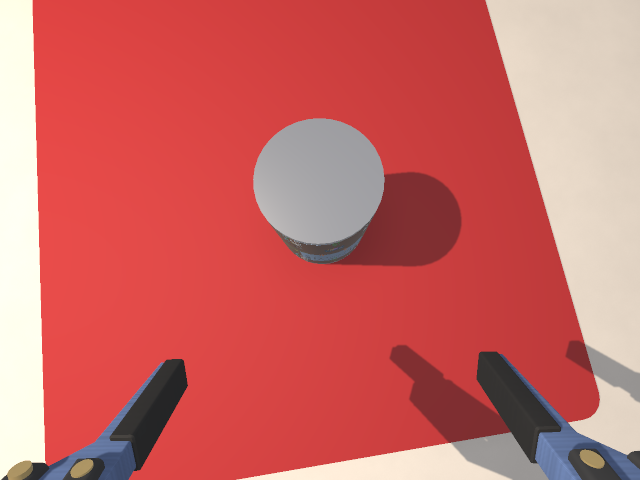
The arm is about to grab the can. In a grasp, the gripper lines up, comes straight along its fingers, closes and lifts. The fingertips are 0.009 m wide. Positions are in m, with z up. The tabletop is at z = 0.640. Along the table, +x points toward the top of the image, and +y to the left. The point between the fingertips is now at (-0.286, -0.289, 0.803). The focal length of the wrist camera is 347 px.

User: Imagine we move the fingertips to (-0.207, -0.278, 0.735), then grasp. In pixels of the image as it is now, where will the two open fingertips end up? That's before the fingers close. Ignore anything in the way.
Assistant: (222, 211) and (401, 205)

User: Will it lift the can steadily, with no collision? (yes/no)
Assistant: yes
